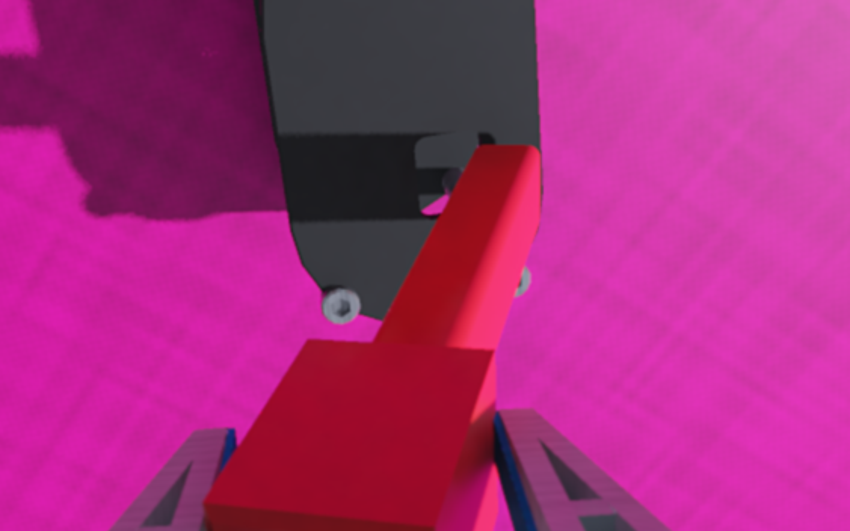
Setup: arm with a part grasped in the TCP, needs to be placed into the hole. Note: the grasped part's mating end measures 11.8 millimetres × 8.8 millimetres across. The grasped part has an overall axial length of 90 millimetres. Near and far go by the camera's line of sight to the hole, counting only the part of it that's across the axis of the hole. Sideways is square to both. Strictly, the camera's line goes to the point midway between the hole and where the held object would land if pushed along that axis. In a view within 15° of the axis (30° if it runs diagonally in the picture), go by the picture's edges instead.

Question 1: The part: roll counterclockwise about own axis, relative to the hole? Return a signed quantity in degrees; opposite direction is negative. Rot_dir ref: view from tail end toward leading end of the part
-3

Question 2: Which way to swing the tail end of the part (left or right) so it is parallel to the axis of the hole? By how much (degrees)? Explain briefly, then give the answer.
Leading end at [507, 186]
50 mm back along its center line: [433, 357]
If it were straight, that would be at [624, 363]
The difference has a component of 160.0 px left
At about 10.31 px/mm, that's 160.0 / 10.31 = 15.5 mm
Its tail end leans asin(15.5 / 50) = 18° that way, so its leading end points right
=> 18° right

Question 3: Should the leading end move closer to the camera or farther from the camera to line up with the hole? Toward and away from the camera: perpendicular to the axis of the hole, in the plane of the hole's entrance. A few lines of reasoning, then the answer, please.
Leading end at [507, 186], hole at [450, 176]
Gap along the axis ≈ 3.8 mm
Pushed straight in, it lands at [500, 176]
Its miss has a component of 26.7 px farther from the camera
Scale that way ≈ 6.71 px/mm
Offset = 26.7 / 6.71 = 4.0 mm
=> Closer
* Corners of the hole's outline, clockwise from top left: [413, 138], [480, 128], [486, 211], [421, 221]
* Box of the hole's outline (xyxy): [413, 128, 486, 221]
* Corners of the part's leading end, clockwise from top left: [478, 147], [535, 148], [535, 223], [479, 222]
